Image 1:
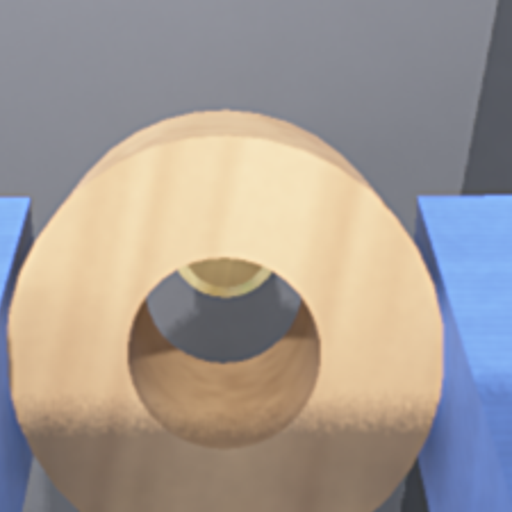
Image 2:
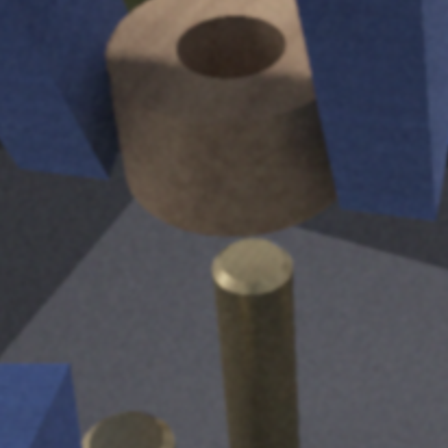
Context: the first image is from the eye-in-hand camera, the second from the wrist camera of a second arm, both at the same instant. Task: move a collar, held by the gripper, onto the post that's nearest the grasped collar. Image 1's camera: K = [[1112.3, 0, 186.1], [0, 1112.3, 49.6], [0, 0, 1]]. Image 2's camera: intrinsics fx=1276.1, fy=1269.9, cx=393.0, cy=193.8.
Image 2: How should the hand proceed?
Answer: It's lined up and straight, so slide it straight on.
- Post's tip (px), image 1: (225, 243)
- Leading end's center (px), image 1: (223, 286)
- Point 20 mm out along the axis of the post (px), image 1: (229, 295)
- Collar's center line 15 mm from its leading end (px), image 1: (223, 348)
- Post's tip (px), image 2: (252, 260)
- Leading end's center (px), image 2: (241, 159)
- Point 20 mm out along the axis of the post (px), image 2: (243, 131)
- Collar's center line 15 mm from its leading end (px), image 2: (231, 53)
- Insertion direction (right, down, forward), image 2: [-0.02, 0.76, 0.65]
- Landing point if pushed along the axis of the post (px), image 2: (248, 260)
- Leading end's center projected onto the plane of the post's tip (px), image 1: (221, 246)
